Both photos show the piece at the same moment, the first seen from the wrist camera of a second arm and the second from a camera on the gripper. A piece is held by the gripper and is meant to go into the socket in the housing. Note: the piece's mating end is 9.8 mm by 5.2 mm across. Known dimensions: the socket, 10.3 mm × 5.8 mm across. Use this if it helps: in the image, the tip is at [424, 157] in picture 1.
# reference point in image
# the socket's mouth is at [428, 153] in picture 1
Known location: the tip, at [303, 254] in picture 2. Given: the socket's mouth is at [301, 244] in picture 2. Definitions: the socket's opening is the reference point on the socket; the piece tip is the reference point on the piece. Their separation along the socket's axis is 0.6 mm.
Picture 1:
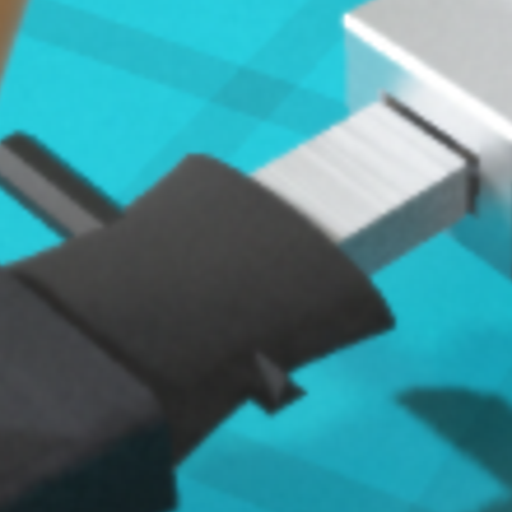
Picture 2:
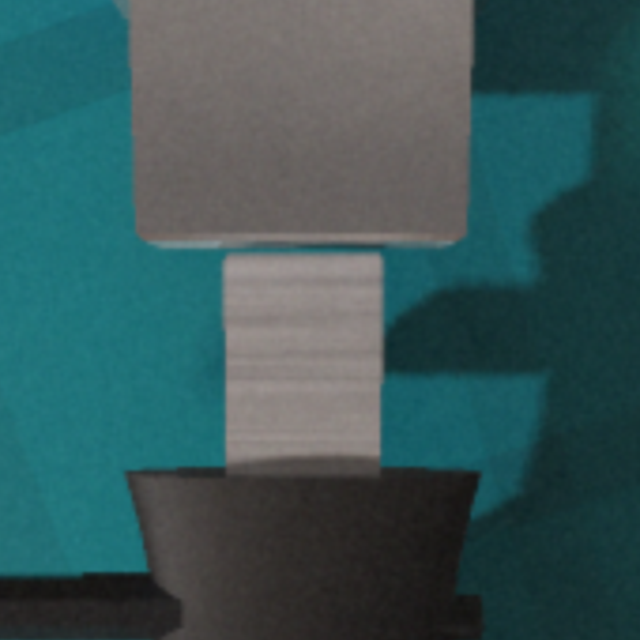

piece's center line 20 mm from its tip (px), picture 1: [216, 282]
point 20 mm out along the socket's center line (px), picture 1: [221, 276]
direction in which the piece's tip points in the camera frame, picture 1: [0.69, -0.49, 0.53]
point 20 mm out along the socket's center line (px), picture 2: [301, 561]
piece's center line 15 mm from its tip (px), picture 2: [303, 494]
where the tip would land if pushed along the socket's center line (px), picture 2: [303, 244]
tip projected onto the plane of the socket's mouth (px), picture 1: [430, 153]

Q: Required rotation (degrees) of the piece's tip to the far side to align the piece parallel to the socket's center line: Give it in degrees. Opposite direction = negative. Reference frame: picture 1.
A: 0

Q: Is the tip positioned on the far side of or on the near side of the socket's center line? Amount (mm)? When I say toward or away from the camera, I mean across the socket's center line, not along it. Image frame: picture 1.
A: 0.1 mm to the near side

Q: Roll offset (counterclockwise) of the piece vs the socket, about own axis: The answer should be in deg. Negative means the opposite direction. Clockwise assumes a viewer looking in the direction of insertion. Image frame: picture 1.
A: 0

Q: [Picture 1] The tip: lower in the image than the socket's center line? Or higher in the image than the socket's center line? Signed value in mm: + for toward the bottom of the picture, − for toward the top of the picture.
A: 0.1
